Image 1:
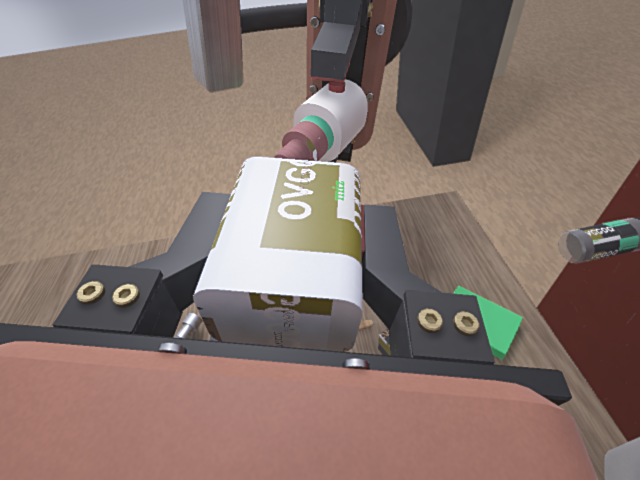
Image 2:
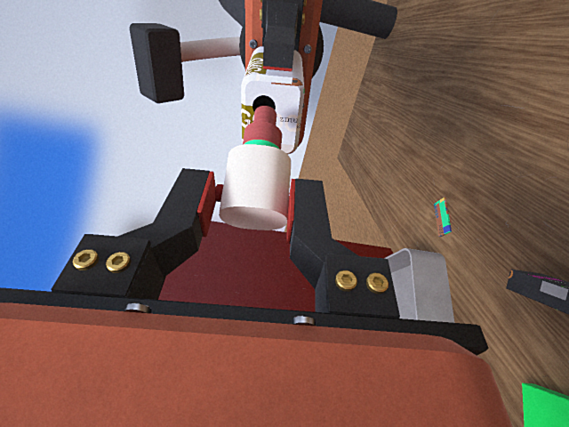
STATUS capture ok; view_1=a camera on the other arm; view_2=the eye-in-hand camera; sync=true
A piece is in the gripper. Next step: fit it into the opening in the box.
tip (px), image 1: (283, 165)
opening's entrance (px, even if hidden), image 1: (283, 181)
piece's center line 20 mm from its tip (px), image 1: (311, 139)
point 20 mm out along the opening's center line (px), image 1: (291, 148)
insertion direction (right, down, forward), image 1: [-0.07, 0.75, -0.66]
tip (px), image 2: (265, 113)
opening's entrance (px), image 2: (264, 106)
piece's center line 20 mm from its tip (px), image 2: (261, 152)
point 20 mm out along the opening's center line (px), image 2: (260, 126)
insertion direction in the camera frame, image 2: [0.02, -0.67, 0.75]
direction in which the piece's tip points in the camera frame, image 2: [0.07, -0.92, 0.39]
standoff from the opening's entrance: 10.9 mm
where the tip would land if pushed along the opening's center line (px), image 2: (267, 103)
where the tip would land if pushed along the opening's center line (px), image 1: (279, 184)

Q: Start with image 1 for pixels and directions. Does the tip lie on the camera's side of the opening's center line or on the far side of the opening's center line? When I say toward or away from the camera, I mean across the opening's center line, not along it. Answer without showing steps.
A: far side

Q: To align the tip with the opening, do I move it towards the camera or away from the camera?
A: towards
